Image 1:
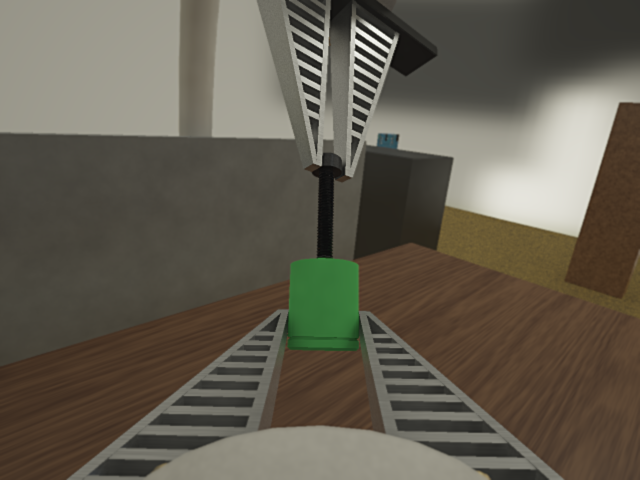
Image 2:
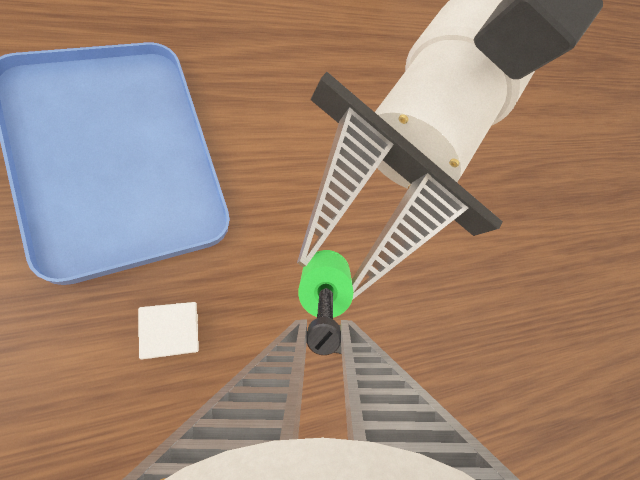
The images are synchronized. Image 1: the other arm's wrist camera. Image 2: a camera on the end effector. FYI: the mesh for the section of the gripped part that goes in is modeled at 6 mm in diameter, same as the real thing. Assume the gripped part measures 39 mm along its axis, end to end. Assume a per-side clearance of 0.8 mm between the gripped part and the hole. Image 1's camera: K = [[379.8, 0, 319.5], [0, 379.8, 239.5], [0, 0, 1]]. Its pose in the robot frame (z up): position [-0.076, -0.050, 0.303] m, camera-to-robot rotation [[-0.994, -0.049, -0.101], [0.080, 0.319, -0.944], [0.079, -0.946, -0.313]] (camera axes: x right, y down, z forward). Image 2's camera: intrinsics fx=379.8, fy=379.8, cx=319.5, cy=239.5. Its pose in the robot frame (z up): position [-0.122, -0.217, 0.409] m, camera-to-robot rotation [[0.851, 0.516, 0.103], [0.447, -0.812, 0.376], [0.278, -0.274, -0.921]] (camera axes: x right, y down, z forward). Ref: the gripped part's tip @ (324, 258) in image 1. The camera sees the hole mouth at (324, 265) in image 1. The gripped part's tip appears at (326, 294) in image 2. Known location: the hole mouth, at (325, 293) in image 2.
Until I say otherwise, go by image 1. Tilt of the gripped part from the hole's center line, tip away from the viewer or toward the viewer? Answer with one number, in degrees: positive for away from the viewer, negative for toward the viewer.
-1
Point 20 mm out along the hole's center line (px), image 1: (325, 212)
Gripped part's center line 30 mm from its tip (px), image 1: (326, 180)
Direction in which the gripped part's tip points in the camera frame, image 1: [-0.03, 0.96, -0.29]
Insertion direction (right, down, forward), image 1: [-0.02, 0.96, -0.27]
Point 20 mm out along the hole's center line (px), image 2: (325, 312)
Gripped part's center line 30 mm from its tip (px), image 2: (324, 327)
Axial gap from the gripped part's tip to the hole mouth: 0.003 m
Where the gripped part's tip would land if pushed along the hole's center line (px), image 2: (326, 292)
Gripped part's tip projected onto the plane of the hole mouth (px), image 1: (324, 265)
